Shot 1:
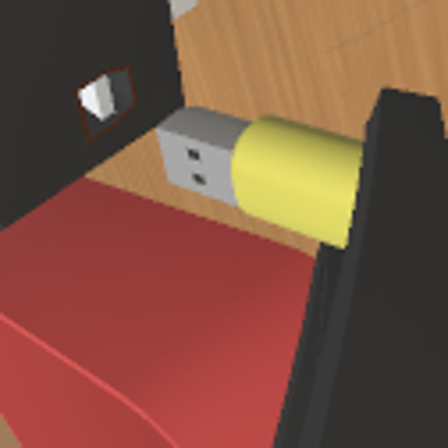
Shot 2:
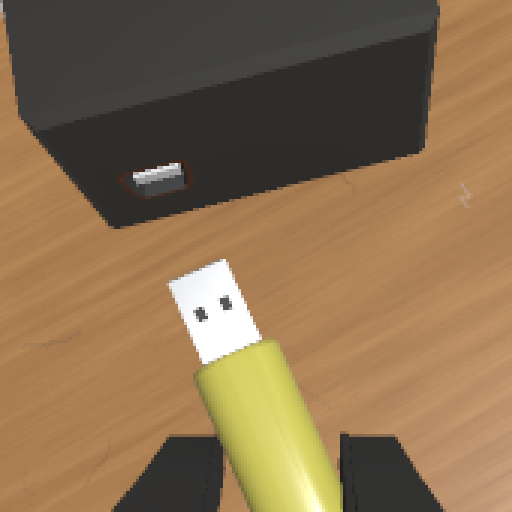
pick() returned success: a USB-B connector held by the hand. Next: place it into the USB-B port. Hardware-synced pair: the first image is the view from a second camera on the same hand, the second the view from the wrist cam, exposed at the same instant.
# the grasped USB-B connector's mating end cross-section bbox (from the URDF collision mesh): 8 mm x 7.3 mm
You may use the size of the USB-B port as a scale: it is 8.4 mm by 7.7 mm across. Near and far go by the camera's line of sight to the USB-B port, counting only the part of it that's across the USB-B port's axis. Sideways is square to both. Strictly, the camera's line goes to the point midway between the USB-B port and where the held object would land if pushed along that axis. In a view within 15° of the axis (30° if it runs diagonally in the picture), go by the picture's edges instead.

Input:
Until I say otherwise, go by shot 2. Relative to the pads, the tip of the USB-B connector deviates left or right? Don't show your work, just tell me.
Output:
left
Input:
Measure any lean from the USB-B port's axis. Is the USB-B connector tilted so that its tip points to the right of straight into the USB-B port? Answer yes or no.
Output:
no
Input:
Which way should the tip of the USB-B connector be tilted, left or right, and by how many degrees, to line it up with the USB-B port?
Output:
Right, 12 degrees
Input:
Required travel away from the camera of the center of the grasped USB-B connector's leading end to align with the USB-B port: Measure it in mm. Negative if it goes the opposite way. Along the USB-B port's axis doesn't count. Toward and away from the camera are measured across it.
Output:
0.3
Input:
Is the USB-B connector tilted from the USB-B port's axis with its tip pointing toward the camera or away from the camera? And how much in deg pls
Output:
toward, 8°
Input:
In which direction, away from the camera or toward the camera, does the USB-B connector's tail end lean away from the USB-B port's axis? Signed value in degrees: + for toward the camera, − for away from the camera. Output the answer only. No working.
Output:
-8
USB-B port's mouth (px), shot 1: [108, 100]
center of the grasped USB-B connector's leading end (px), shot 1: [180, 139]
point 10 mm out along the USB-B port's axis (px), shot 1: [157, 136]
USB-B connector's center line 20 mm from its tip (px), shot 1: [314, 182]
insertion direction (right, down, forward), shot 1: [-0.70, -0.49, 0.52]
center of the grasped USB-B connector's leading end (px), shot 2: [197, 274]
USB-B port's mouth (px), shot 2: [158, 180]
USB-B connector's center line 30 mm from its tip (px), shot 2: [290, 484]
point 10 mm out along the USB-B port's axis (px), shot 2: [171, 246]
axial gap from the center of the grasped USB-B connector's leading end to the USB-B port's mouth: 14.8 mm
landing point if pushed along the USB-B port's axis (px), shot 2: [177, 176]
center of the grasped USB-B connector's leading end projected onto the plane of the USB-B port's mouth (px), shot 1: [105, 84]
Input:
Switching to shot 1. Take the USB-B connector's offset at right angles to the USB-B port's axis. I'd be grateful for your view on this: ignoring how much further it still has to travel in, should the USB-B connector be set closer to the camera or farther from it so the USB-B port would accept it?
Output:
farther
